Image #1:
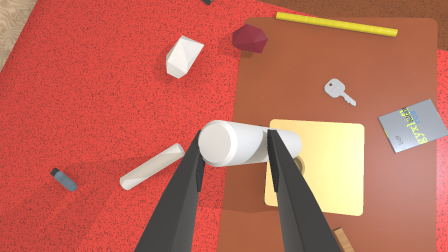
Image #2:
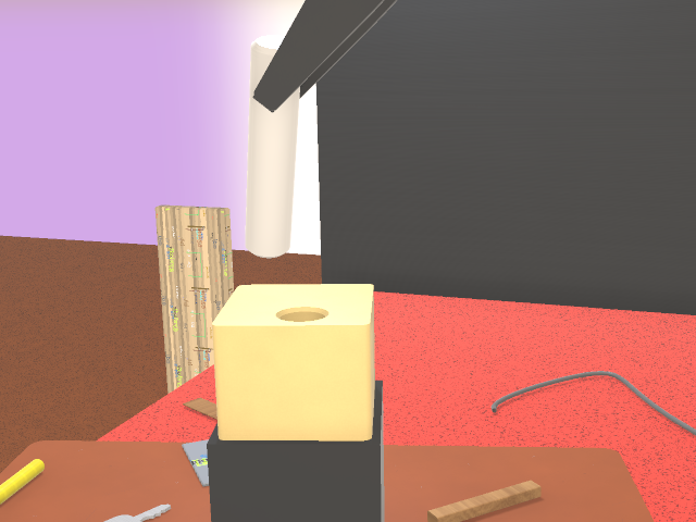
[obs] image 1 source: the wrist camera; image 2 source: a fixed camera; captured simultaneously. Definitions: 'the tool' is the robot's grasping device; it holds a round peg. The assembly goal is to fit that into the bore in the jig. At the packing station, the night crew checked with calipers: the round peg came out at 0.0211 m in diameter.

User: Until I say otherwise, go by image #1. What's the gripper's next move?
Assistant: Tilt the round peg's tail end 19.9° right and 5.3° up in the image, pivoting on its tip. Shift the round peg 15.2 mm down in the image. Then push it straight in.
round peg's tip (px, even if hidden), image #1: (288, 144)
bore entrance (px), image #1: (289, 167)
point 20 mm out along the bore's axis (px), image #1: (289, 166)
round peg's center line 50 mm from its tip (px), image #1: (260, 144)
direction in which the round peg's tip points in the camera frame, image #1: [0.52, 0.07, 0.85]
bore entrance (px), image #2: (302, 314)
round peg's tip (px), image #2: (267, 248)
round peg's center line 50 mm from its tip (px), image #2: (272, 151)
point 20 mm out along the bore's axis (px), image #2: (300, 273)
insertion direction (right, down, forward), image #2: [0.02, 0.98, 0.22]
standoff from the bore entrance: 32.6 mm
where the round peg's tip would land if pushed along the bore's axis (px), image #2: (270, 315)
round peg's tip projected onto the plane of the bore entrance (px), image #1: (288, 149)
